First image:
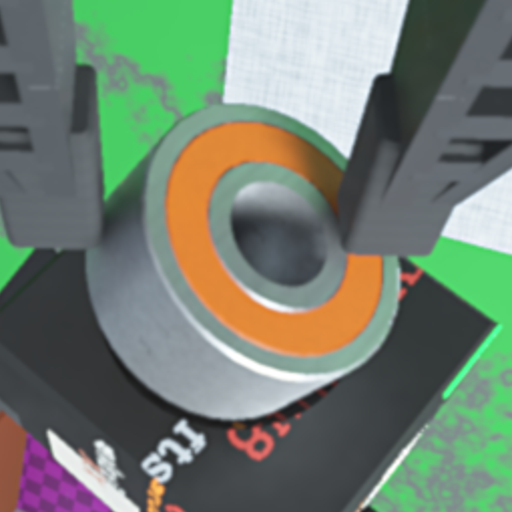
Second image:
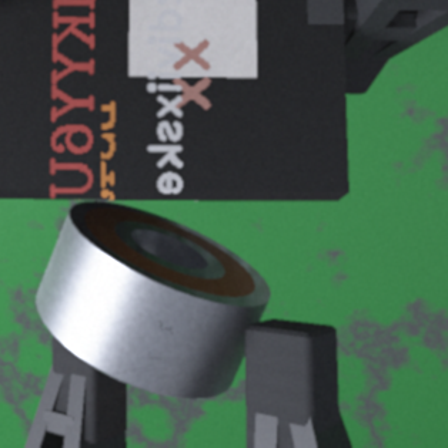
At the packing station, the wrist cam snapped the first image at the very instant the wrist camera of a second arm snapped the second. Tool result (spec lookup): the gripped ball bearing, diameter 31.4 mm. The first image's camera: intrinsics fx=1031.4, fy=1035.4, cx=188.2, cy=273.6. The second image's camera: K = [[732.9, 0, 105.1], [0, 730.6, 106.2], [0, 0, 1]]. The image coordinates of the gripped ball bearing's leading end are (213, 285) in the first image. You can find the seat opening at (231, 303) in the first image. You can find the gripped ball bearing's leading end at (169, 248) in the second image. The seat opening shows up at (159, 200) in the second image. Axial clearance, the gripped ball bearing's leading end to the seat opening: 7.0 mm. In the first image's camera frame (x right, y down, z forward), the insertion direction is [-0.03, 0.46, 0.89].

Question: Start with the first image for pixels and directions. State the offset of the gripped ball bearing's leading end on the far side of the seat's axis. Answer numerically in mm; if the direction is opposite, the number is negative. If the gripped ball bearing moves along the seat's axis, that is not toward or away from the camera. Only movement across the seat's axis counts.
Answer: -1

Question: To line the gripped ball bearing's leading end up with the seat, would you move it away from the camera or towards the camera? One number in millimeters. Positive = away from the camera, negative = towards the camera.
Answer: 1

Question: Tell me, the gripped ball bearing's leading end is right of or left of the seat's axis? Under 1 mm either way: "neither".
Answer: left

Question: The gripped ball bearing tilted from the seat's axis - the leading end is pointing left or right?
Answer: left

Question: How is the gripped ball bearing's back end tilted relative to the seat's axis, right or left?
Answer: right
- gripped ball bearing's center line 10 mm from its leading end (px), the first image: (258, 249)
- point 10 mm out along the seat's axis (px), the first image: (237, 264)
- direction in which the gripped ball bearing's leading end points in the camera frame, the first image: [-0.47, 0.38, 0.80]
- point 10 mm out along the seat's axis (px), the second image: (159, 267)
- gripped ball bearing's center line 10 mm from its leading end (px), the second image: (144, 308)
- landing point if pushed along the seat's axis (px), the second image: (169, 200)
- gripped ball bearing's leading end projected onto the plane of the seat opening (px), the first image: (209, 311)

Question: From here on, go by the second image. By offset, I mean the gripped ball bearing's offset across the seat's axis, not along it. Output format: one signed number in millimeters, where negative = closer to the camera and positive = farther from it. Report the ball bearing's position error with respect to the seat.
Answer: -2

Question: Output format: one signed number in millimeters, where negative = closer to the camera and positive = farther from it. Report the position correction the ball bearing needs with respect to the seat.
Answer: 2
